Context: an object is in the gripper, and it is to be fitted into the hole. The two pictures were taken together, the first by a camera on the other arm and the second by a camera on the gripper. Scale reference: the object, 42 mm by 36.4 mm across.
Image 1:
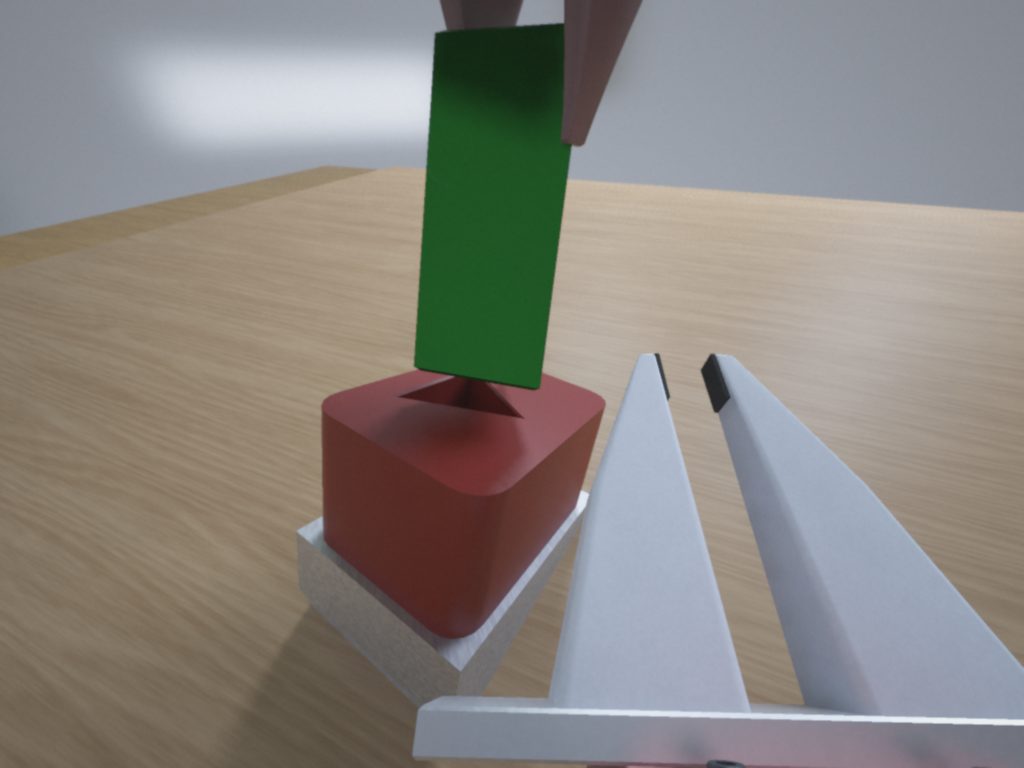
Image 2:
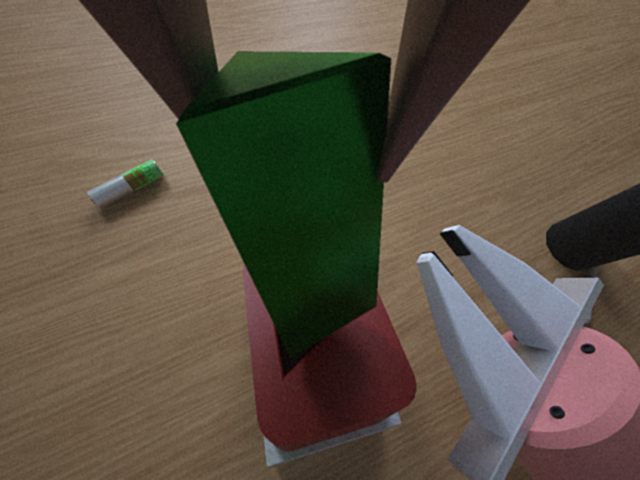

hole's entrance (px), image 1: x=464, y=391
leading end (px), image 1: x=487, y=374
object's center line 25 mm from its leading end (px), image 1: x=494, y=300
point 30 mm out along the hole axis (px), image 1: x=475, y=310
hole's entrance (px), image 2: x=301, y=322
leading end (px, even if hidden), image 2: x=321, y=310
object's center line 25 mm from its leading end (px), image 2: x=314, y=277
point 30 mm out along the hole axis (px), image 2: x=301, y=291
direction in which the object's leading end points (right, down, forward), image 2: [0.11, 0.69, 0.71]
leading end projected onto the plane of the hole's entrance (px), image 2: x=320, y=319
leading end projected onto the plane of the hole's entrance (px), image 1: x=483, y=401
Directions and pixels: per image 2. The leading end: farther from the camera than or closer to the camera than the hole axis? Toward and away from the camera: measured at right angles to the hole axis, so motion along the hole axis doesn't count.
farther
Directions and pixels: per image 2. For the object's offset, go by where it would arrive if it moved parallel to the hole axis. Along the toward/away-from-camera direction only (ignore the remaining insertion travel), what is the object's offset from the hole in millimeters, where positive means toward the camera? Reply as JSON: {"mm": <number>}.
{"mm": -1.9}
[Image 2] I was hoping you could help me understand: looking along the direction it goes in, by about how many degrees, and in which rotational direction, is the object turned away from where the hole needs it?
15° clockwise
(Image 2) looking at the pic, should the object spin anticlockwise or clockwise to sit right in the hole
anticlockwise
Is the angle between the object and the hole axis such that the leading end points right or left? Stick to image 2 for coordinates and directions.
right
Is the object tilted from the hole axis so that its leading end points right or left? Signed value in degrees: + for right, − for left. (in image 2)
+10
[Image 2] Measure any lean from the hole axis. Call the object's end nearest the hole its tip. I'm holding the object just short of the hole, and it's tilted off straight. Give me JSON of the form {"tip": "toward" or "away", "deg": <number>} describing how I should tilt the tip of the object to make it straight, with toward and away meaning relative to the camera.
{"tip": "away", "deg": 4}
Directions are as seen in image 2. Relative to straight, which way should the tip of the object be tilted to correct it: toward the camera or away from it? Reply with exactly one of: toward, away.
away
